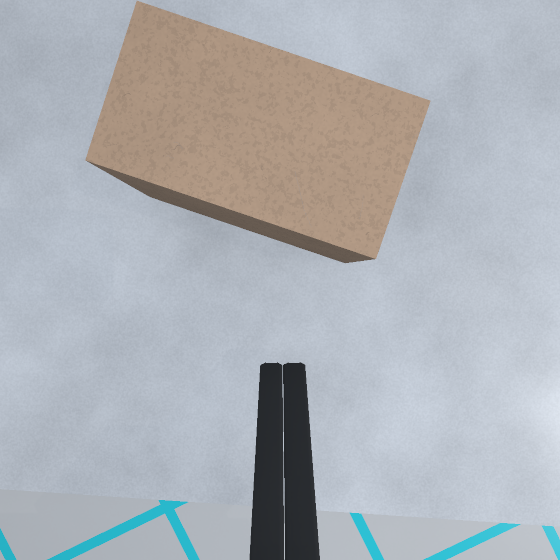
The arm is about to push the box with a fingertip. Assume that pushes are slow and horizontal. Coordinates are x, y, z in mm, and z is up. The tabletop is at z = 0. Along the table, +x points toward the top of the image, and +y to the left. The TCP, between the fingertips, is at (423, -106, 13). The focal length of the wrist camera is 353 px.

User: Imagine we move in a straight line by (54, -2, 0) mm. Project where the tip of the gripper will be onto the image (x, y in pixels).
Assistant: (290, 205)

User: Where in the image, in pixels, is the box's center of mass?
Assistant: (262, 158)

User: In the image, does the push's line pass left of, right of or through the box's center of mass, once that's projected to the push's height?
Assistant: Right of it

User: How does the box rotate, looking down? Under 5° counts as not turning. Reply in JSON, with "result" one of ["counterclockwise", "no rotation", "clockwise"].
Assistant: {"result": "counterclockwise"}

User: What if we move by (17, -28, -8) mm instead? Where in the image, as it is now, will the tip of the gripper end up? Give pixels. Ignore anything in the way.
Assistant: (365, 320)

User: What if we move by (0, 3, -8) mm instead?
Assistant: (272, 370)

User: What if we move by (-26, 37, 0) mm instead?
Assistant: (164, 459)

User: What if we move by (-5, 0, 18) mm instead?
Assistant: (283, 416)

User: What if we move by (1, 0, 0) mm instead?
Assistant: (282, 375)

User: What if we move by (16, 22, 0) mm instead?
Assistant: (211, 325)
